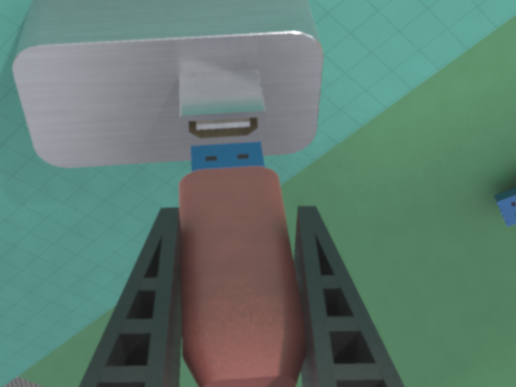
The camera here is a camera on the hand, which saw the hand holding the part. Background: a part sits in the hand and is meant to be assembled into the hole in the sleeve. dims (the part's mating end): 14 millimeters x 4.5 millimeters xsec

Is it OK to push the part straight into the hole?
Yes. It's lined up and straight, so slide it straight in.
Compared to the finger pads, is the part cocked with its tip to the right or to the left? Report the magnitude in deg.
left, 4°
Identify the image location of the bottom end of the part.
(225,150)
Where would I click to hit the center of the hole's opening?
(223,128)
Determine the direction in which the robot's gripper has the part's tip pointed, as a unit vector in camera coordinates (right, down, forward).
[-0.07, -0.66, 0.75]
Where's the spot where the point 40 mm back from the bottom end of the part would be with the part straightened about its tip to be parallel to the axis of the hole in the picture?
(242,325)
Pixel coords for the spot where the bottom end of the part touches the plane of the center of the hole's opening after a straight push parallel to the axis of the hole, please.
(223,128)
